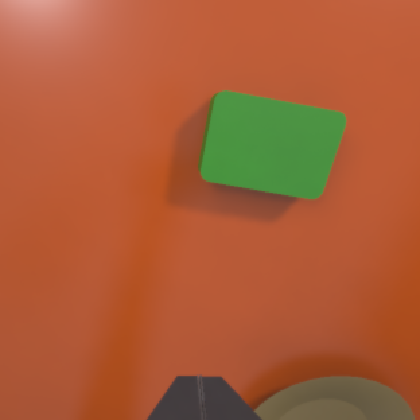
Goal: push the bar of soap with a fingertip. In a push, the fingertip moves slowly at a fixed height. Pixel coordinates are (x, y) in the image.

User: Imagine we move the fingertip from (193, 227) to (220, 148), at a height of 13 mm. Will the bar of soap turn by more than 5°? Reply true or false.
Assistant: true
